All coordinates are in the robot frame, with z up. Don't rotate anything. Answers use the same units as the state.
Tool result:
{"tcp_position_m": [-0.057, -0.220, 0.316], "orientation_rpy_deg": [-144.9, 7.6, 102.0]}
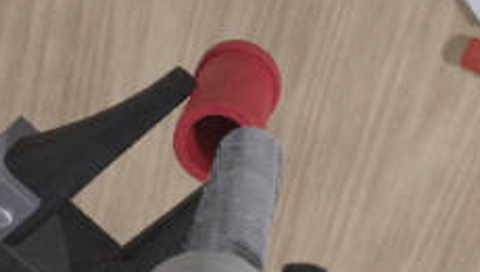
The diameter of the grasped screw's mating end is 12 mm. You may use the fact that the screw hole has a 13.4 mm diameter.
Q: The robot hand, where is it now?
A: [-0.057, -0.220, 0.316]
